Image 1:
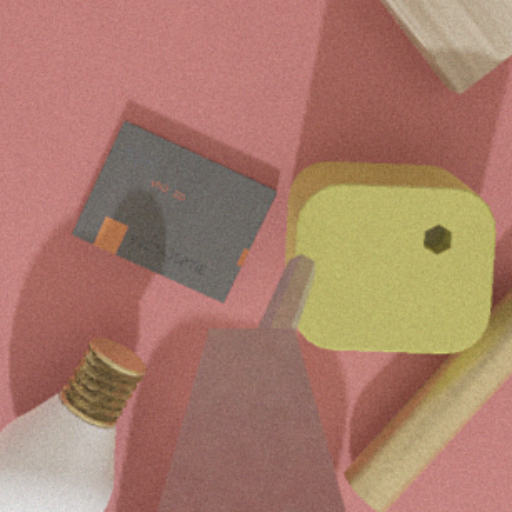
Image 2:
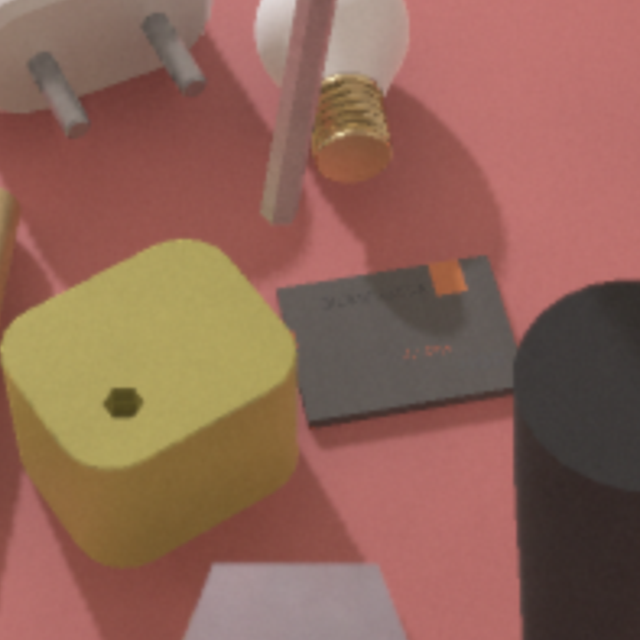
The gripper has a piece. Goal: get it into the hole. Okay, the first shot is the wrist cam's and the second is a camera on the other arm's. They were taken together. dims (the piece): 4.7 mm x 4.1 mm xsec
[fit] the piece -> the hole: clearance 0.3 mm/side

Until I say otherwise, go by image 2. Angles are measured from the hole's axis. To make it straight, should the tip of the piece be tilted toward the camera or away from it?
The tip should be tilted 5° away from the camera.
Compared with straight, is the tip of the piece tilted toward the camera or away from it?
The tip is tilted 5° toward the camera.
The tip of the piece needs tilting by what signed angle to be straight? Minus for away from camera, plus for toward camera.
-5°
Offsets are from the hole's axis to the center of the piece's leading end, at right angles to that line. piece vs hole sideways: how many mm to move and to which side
21.3 mm, left
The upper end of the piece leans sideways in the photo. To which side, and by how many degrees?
Right, 8°
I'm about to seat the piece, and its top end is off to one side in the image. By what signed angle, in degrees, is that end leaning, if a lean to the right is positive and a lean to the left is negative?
8°
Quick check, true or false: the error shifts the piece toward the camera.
False
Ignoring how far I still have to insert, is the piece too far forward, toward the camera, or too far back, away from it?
It's too far back.
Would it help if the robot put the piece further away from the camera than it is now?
No
